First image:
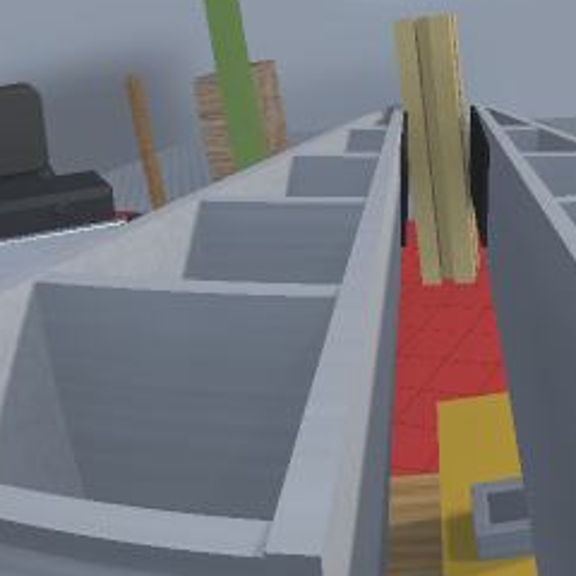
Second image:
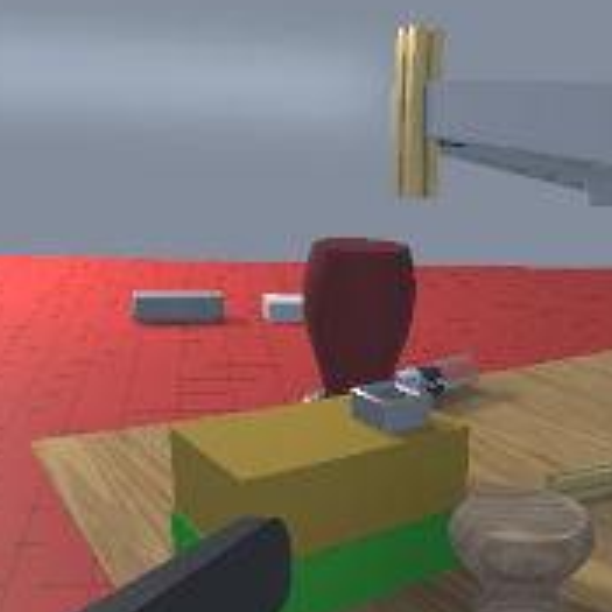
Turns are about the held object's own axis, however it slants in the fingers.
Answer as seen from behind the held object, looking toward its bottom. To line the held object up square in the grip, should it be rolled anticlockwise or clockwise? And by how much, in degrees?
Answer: Anticlockwise, 10°
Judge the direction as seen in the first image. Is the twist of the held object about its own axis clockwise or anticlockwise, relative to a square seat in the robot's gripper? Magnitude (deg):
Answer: Clockwise, 10°
